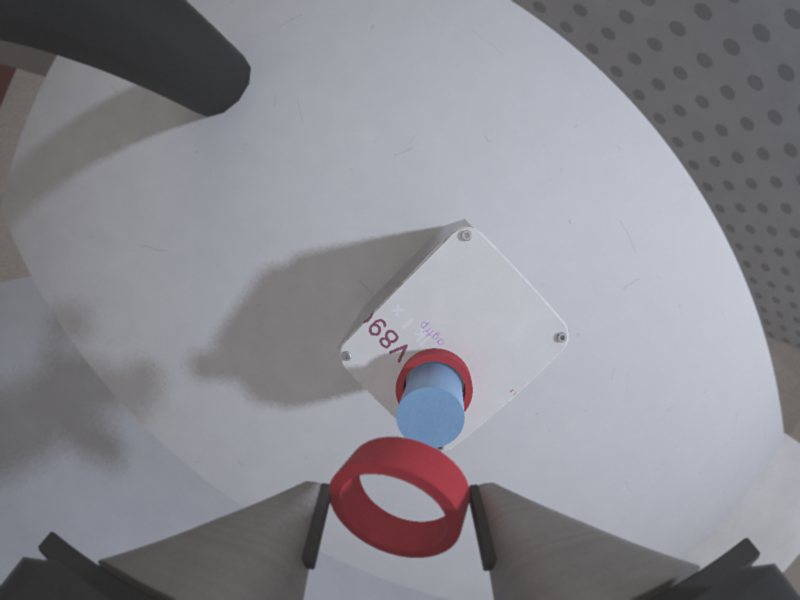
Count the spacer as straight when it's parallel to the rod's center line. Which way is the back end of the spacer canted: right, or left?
It's canted left.

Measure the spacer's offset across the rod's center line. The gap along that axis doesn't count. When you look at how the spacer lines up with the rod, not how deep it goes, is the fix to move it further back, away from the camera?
No

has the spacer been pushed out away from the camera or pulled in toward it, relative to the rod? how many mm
pushed out away from the camera, 5.1 mm

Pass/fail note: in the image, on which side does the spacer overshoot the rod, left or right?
Left

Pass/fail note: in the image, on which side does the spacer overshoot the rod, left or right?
Left

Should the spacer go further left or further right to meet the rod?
right

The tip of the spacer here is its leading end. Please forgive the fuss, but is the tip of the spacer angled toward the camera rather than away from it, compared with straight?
Yes

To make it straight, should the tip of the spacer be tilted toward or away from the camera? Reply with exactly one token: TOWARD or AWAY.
AWAY

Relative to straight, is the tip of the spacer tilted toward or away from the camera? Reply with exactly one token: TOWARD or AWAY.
TOWARD
